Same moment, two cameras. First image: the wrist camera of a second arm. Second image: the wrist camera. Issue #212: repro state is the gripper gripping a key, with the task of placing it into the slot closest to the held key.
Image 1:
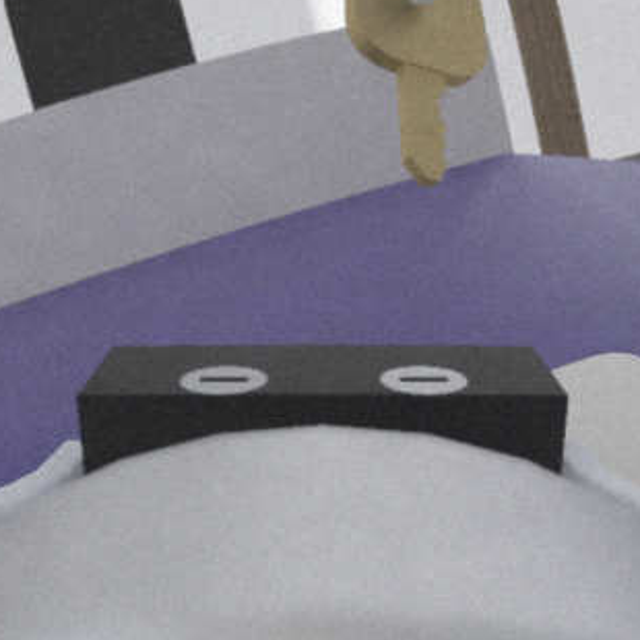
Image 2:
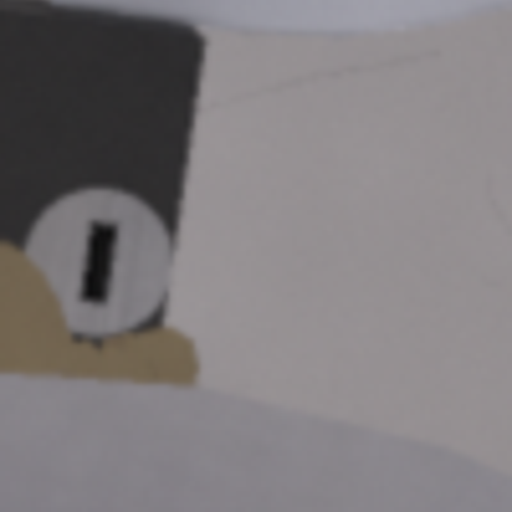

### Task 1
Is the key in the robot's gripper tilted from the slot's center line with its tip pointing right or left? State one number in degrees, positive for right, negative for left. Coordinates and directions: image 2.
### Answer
33
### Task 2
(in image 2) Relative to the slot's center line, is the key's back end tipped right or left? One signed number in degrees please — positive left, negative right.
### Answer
33
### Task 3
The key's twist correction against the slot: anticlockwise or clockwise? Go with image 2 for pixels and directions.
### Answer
The twist correction is clockwise.
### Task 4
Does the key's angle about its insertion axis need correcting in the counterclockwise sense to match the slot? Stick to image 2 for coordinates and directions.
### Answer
No.
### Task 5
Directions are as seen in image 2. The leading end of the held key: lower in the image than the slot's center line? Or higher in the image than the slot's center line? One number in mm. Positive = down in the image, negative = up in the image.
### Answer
1.1
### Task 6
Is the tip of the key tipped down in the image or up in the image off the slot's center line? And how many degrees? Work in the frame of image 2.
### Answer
3° down
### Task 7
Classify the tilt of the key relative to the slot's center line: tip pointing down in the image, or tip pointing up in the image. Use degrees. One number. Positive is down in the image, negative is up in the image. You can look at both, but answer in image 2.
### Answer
3
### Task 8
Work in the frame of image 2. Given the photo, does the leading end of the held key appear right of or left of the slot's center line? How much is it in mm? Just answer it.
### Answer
4.1 mm right
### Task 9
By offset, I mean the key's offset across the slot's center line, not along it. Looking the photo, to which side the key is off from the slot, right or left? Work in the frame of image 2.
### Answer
Right
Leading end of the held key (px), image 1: [429, 183]
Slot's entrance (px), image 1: [423, 379]
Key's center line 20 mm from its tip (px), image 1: [420, 62]
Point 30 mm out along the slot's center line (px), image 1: [429, 178]
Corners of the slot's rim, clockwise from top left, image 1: [398, 377], [447, 377], [449, 382], [399, 382]
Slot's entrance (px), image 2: [99, 262]
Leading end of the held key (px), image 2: [183, 356]
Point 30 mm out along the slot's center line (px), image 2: [129, 343]
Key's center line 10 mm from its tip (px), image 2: [122, 377]
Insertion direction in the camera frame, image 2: [-0.01, -0.23, 0.97]
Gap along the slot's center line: 29.9 mm
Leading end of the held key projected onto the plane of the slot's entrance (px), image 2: [145, 274]
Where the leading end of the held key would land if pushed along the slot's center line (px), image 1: [423, 389]
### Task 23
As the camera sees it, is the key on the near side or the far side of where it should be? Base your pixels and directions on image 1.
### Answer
the near side
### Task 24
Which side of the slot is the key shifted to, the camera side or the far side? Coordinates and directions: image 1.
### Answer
The camera side, 4.3 mm.
